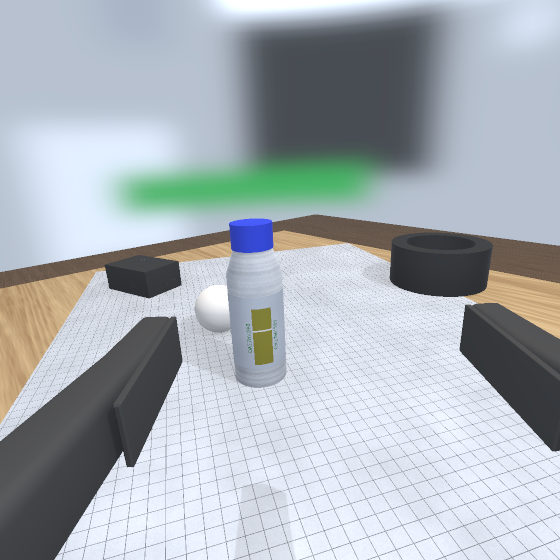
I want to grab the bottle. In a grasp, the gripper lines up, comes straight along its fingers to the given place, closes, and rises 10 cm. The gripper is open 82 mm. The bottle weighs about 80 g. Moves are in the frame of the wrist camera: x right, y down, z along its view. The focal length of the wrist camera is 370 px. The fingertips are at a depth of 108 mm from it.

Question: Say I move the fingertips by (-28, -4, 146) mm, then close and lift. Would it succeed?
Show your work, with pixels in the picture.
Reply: Open fingertips: (196, 299) and (315, 294)
Their height above the table: 62 mm
Way in: clear.
The fingers overlap it by 16 mm from their tips.
Width at the pads: 36 mm
Once gripped, the pads press on it about 10° from head-on.
Weight: about 80 g
Center of mass: (256, 309)
The pads can hold that.
Answer: Yes

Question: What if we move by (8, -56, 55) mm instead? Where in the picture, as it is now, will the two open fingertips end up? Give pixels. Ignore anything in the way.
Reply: (230, 191) and (417, 183)

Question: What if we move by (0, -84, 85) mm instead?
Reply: (224, 152) and (381, 145)

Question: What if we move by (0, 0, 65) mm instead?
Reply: (217, 317) and (393, 309)
